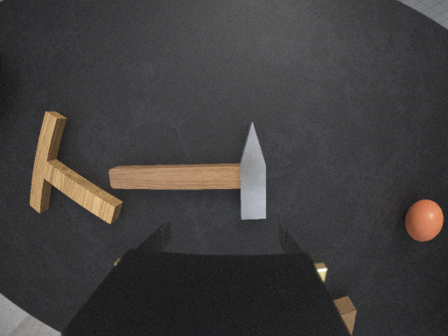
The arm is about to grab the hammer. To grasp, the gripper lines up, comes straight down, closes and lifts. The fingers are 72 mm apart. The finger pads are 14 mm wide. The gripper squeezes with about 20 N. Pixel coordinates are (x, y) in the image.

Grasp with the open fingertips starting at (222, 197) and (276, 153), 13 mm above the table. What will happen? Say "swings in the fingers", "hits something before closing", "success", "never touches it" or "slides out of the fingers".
success
